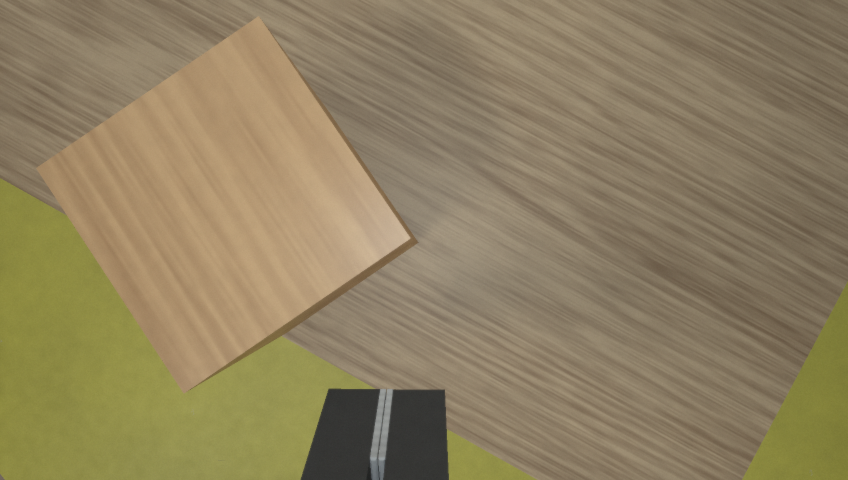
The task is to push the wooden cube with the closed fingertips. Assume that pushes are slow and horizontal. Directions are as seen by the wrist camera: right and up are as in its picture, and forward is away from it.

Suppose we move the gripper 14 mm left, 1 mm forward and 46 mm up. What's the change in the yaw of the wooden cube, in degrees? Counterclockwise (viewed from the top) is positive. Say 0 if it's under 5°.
16

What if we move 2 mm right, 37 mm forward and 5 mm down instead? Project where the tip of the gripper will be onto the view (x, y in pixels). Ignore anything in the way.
(403, 383)

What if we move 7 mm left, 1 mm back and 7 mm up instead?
(361, 392)
